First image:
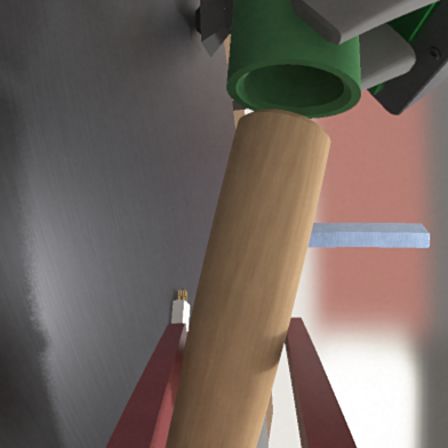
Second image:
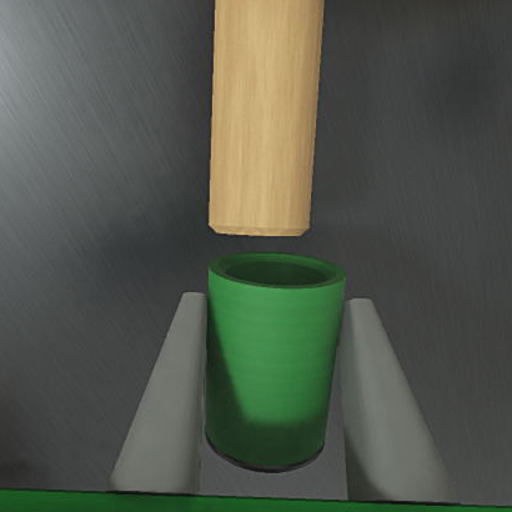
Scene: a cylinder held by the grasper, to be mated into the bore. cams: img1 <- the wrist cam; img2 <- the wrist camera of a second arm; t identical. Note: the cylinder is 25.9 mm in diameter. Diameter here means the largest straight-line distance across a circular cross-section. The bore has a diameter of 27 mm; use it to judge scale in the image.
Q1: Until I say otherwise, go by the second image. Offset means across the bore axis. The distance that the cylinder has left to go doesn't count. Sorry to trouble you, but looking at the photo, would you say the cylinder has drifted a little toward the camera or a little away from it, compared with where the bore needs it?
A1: away

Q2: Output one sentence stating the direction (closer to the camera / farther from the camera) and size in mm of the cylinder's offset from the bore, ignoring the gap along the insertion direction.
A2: The cylinder is 1 mm farther from the camera.

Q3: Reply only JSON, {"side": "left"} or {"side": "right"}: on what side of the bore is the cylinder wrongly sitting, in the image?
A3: {"side": "left"}

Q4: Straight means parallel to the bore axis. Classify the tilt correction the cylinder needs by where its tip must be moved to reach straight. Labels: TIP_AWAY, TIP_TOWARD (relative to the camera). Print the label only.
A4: TIP_AWAY
